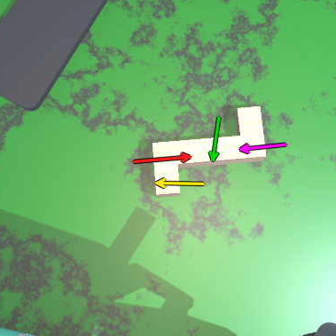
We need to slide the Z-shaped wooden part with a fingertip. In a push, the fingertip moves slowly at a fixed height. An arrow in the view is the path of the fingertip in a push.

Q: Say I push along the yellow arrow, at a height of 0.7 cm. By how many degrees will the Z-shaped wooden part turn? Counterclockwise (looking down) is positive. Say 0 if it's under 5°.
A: -17
